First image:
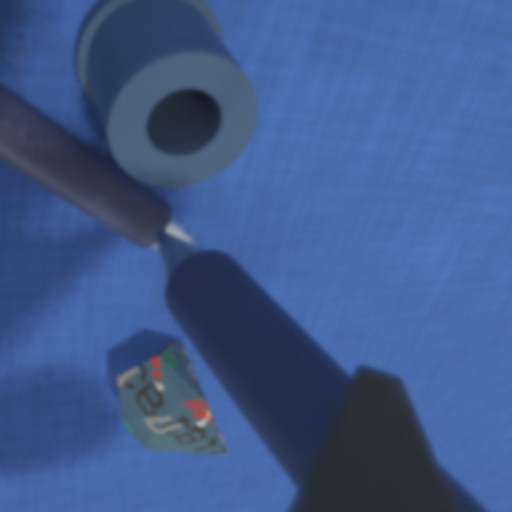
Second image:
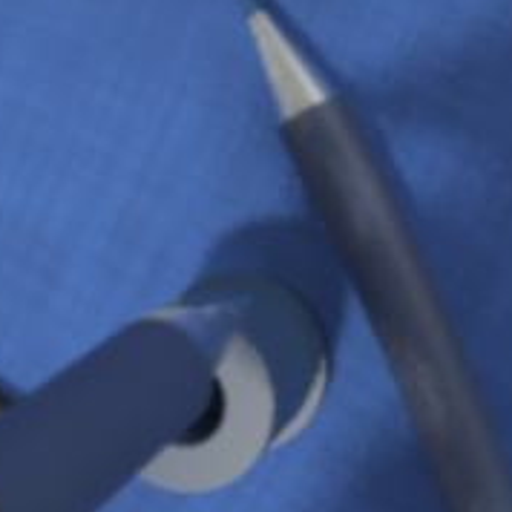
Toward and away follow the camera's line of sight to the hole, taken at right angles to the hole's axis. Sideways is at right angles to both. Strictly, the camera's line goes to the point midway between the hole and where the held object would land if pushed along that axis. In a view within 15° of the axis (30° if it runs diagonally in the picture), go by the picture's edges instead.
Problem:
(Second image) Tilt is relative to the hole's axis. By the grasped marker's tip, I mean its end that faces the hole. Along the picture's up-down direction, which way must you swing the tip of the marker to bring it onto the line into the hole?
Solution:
Downward
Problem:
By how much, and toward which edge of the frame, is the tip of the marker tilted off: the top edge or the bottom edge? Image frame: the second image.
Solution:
6° toward the top edge
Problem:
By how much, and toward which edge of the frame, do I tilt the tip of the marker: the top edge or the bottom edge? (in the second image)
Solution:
6° toward the bottom edge
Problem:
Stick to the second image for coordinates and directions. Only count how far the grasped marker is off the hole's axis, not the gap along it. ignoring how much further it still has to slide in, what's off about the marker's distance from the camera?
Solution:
it's too close
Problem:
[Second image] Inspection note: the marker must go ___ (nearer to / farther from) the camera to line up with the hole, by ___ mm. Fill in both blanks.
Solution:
Farther from, 18.3 mm
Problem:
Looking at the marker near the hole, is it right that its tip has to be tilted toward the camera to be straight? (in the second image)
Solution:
No
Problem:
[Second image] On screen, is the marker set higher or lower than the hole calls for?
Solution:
higher
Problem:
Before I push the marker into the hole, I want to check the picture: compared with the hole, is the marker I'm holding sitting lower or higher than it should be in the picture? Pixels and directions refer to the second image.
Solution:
higher
